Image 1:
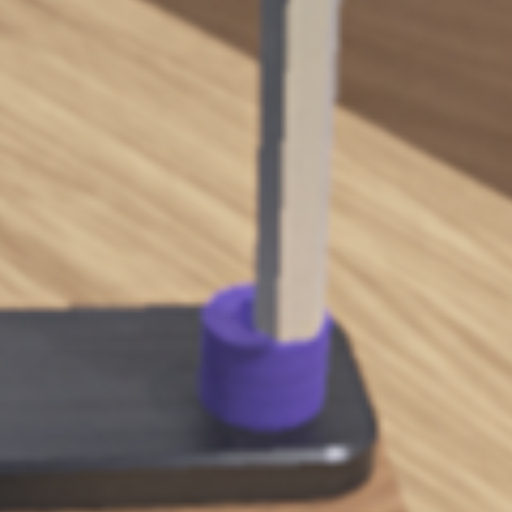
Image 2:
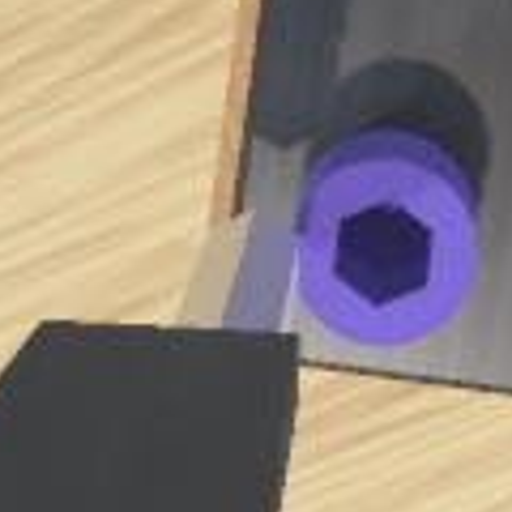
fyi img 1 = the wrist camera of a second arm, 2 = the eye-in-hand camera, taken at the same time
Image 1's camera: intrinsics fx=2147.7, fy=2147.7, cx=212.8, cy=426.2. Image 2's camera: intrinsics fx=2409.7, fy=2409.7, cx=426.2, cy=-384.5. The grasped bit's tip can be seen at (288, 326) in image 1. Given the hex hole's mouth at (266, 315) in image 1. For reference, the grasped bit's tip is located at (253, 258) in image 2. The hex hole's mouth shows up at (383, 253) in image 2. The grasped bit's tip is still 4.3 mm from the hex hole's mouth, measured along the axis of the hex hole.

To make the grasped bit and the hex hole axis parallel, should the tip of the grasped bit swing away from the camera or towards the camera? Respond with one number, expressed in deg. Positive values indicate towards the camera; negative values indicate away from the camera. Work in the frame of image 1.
0
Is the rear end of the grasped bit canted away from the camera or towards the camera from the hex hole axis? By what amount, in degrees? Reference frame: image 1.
0°
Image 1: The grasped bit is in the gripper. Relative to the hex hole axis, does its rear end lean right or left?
Left
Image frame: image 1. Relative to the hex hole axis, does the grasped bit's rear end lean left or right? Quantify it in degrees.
Left, 2°
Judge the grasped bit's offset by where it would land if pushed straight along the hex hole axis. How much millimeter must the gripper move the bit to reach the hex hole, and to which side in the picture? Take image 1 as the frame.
2.4 mm to the left
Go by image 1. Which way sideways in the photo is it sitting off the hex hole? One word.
right
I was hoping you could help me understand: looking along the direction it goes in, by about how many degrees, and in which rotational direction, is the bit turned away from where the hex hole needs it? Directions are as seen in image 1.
5° counterclockwise
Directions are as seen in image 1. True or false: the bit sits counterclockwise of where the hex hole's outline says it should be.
True.
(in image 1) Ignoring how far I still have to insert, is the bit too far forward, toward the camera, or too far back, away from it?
It's too far forward.
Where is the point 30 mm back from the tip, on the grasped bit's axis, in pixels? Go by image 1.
(297, 59)
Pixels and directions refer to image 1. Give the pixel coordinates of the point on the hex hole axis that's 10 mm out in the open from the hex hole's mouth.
(272, 234)
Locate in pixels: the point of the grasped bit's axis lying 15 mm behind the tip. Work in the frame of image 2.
(238, 310)
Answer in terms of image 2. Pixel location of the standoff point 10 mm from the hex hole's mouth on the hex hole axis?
(380, 291)
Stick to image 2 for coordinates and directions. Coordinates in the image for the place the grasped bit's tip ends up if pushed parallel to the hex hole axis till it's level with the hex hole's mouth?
(257, 243)
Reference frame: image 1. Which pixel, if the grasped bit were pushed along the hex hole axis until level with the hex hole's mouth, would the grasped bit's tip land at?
(285, 361)
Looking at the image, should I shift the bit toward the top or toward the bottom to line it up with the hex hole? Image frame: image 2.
Shift it toward the bottom of the image.
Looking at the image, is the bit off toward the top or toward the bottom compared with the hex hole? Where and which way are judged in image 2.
It's off toward the top of the image.
